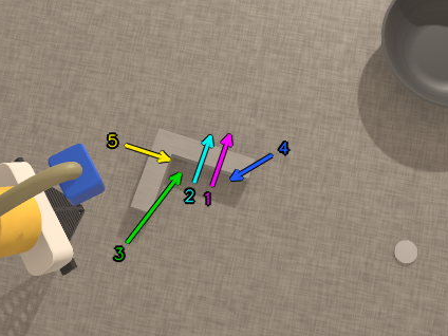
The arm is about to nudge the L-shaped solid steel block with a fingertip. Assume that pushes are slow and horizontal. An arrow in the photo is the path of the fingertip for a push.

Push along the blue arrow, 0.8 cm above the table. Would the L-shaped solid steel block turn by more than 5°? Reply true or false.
true

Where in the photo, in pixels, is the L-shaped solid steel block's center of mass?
(184, 165)

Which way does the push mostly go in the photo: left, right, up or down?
left

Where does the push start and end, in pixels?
From (271, 155) to (232, 179)
